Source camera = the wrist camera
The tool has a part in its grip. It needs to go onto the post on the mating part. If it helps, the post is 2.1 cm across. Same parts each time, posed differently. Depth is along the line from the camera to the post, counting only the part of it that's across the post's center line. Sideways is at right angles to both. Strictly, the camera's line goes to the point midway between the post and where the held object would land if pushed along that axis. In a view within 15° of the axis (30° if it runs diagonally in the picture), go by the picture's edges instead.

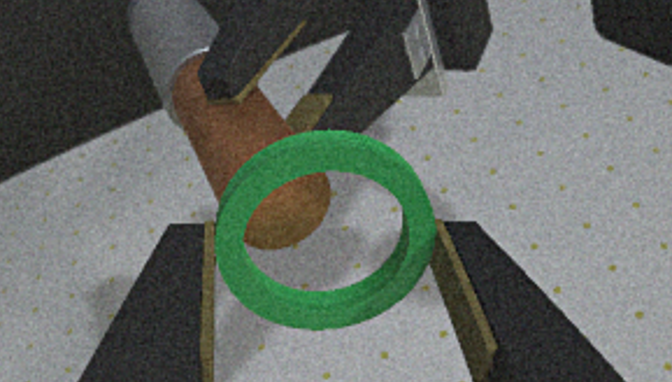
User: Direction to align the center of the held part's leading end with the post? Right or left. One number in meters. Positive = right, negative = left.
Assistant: -0.0046
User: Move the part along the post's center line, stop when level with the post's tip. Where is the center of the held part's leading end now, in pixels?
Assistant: (305, 200)

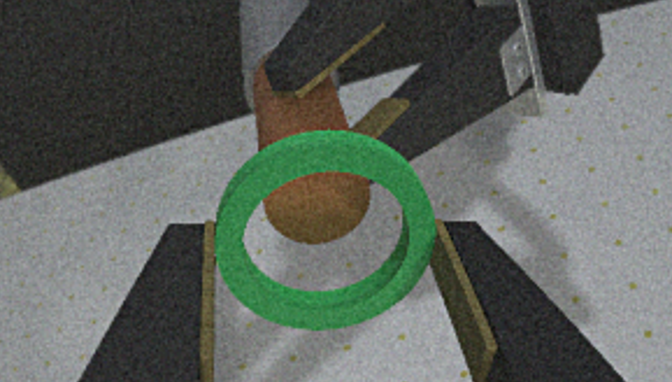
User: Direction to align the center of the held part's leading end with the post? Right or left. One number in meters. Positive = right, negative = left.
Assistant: 0.0000
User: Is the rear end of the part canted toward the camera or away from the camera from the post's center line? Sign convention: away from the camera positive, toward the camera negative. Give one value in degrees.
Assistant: 0.0
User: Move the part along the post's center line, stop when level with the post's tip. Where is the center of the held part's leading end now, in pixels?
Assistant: (317, 199)

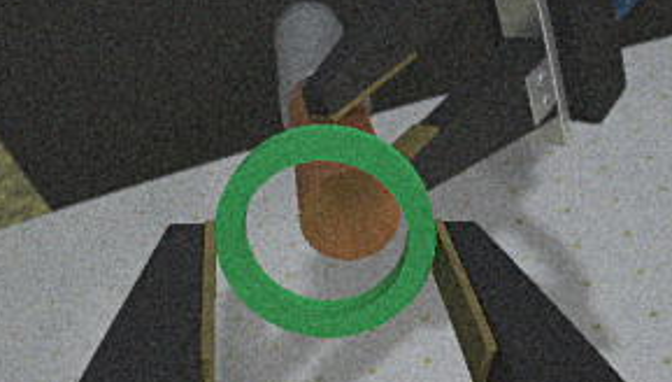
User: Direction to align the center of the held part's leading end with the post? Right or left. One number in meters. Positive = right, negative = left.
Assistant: +0.0050
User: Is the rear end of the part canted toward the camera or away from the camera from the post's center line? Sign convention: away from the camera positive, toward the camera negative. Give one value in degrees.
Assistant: -9.4
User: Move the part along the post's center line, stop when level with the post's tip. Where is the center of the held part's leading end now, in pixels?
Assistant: (320, 191)

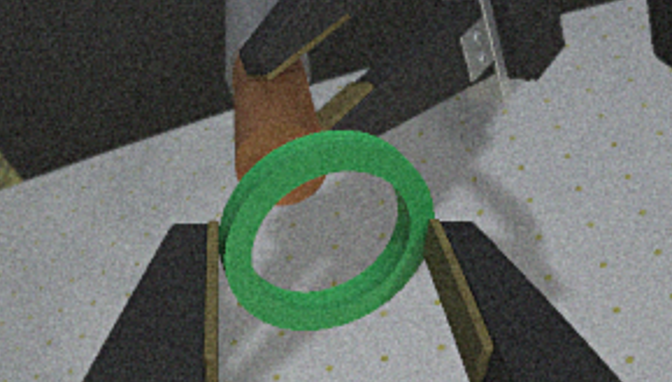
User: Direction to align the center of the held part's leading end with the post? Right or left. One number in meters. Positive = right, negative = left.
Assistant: -0.0060
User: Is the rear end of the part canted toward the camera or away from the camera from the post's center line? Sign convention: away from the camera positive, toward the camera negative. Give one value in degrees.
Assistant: +2.7
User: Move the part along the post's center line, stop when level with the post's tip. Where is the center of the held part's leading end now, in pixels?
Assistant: (305, 145)

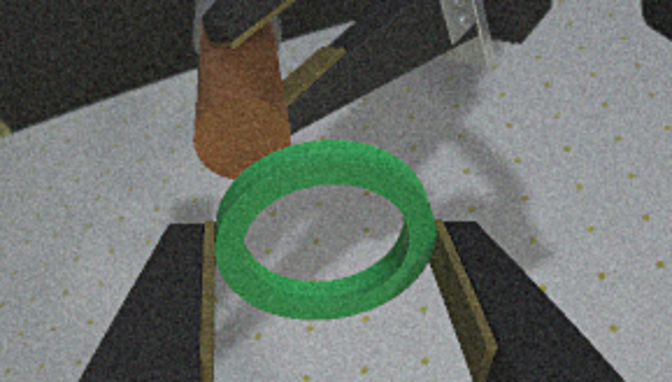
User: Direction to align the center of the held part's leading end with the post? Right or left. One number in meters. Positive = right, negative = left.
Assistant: -0.0140
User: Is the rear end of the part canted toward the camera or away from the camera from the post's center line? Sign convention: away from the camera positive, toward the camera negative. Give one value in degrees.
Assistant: +5.4
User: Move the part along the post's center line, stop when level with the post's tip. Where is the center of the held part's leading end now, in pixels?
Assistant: (307, 138)

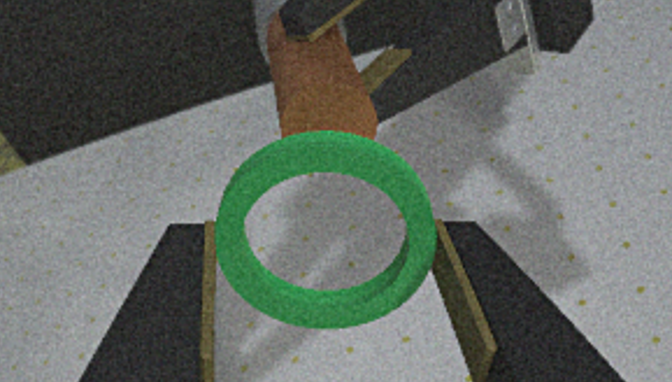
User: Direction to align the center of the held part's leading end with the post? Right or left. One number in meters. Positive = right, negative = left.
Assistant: +0.0054
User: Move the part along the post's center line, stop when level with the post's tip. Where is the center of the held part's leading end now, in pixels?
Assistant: (308, 149)

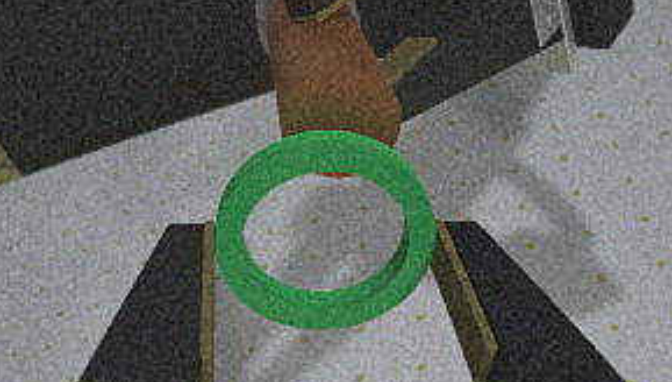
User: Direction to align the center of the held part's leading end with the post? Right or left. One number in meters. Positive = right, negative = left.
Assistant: +0.0073
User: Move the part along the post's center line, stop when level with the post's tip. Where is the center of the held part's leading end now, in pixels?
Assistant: (322, 221)

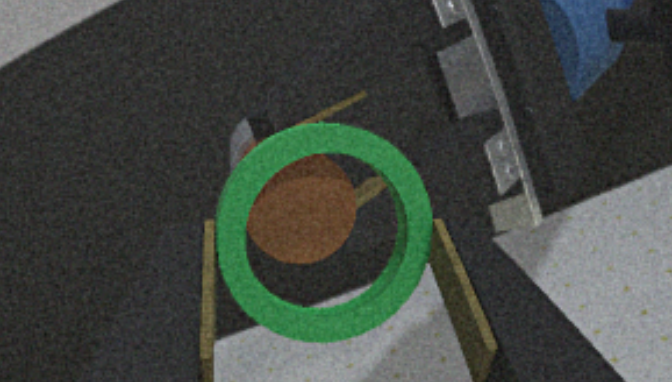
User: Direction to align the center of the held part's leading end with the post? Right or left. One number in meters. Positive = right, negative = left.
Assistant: -0.0037
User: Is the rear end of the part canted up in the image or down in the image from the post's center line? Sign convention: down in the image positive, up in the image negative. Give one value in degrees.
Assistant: -0.1
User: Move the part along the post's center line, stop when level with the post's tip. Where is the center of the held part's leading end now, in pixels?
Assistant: (319, 228)
